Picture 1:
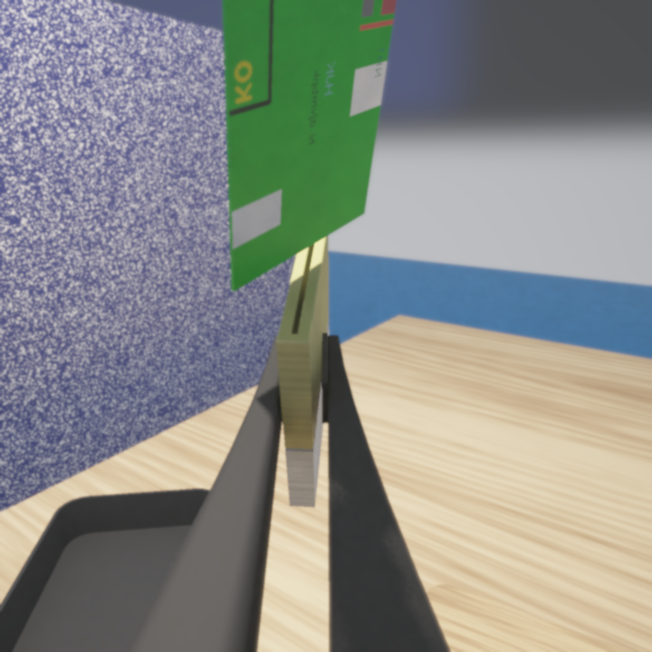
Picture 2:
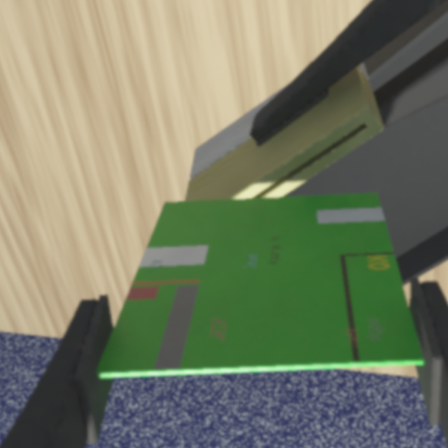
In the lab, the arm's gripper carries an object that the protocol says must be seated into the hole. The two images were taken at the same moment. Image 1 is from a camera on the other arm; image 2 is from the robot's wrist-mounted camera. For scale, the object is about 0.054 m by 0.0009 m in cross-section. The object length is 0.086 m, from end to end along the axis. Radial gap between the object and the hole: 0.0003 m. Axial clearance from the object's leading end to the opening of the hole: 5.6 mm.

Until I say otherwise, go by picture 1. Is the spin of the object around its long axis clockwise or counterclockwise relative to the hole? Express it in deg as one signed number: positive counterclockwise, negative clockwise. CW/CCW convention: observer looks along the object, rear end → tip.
-33
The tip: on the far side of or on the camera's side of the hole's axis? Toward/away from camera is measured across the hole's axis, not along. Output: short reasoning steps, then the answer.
Picture 1: tip at (306, 247), hole at (306, 271)
Picture 2: tip at (270, 198), hole at (278, 183)
Let g be the gap along the axis, d the offset away from picture 1's camera, and s the offset to the right in picture 1
s ≈ 0.1 mm
In picture 1 it looks 6.0 mm out along the axis: 0.86 g + 0.51 d = 6.0
In picture 2 it looks -1.9 mm across the axis (right is positive): -0.74 d - 0.67 s = -1.9
Solving: g = 5.5 mm, d = 2.5 mm
Final answer: Far side
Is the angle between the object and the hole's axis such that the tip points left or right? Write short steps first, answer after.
Tip at (306, 247)
50 mm back along its center line: (322, 35)
If it were straight, that would be at (298, 32)
The difference has a component of 23.0 px right
At about 4.89 px/mm, that's 23.0 / 4.89 = 4.7 mm
Its rear end leans asin(4.7 / 50) = 5° that way, so its tip points left
Final answer: Left
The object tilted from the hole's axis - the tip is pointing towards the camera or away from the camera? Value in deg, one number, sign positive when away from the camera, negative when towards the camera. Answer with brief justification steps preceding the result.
If it were straight, the object would be seen about 62° from end-on
It's seen about 59° from end-on
Its rear end leans 62 - 59 = 3° towards the camera, so its tip points away from the camera
Final answer: +3
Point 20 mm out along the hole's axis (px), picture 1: (304, 199)
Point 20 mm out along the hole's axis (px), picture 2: (278, 218)
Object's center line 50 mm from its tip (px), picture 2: (265, 279)
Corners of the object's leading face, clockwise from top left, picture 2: (170, 201), (371, 192), (371, 195), (170, 204)
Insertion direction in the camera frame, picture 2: [-0.02, -0.50, 0.86]
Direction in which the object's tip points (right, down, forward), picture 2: [0.00, -0.41, 0.91]
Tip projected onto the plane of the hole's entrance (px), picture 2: (270, 189)
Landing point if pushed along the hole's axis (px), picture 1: (306, 266)
